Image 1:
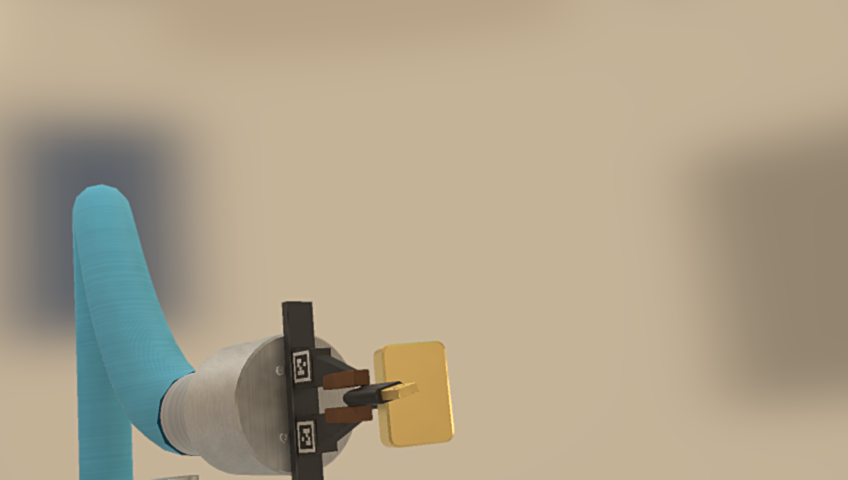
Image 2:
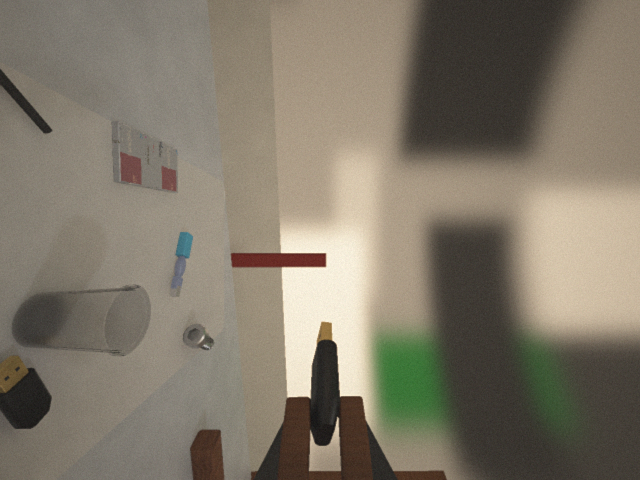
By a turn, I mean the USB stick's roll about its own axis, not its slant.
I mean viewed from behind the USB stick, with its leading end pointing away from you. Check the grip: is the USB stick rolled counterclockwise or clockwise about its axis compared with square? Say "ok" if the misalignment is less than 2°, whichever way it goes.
Clockwise
